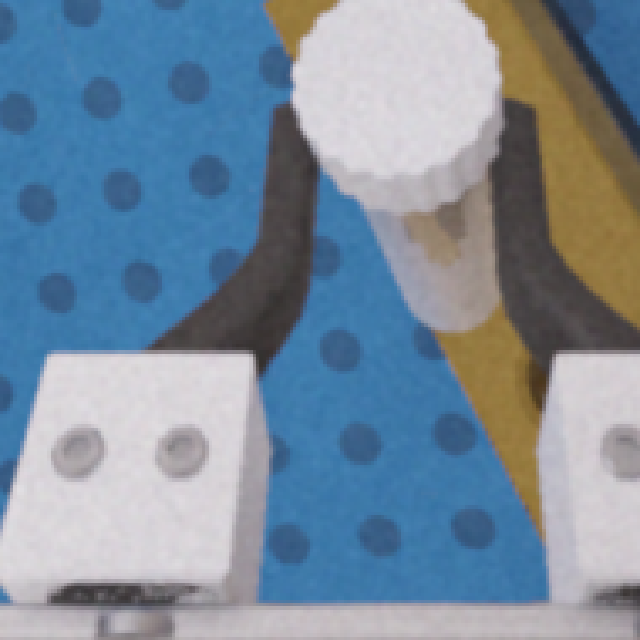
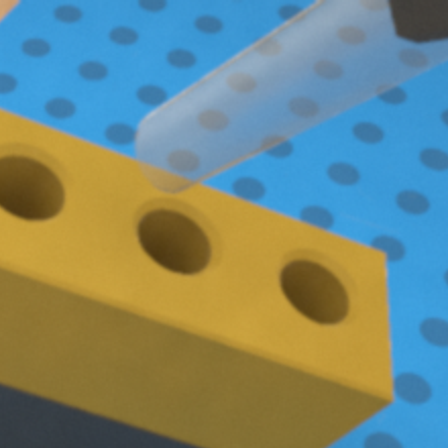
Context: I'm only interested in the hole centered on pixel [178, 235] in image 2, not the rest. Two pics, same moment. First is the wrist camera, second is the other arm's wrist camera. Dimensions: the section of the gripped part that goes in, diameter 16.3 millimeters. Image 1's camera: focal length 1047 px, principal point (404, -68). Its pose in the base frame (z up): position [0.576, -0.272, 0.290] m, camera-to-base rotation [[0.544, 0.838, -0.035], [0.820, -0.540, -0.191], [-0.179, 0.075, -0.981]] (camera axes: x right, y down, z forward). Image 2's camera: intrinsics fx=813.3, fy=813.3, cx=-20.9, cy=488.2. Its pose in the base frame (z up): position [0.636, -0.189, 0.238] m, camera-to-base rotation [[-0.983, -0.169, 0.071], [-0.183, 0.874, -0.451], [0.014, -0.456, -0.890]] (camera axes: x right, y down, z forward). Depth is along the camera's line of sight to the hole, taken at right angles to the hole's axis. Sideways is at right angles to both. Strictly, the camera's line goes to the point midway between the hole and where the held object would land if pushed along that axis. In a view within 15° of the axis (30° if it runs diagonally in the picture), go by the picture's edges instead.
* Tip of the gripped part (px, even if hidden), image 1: (452, 281)
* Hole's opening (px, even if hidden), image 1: (474, 199)
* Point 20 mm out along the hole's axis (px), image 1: (443, 211)
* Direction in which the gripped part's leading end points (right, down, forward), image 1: [0.11, 0.52, 0.85]
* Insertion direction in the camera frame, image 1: [0.31, 0.14, 0.94]
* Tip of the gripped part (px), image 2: (165, 153)
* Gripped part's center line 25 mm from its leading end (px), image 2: (253, 102)
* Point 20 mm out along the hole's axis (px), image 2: (228, 166)
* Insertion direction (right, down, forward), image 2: [-0.26, 0.40, 0.88]
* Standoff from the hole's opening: 12.6 mm
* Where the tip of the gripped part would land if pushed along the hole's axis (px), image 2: (138, 198)
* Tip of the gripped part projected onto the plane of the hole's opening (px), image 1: (472, 269)
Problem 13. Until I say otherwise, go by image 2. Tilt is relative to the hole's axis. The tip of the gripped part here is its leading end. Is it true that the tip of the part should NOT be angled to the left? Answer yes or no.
yes
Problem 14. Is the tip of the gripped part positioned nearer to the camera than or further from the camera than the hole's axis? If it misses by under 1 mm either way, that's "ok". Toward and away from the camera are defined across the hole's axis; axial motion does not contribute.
Further
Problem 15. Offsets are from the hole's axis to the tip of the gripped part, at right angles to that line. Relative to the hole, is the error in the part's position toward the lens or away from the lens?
Away from the lens
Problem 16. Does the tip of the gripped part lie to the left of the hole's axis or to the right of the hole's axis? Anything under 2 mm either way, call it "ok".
Left
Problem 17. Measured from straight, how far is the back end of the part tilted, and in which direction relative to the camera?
15.8°, toward the camera
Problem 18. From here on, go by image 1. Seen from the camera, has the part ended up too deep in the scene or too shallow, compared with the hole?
Too deep
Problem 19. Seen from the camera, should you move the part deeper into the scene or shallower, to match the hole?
Shallower
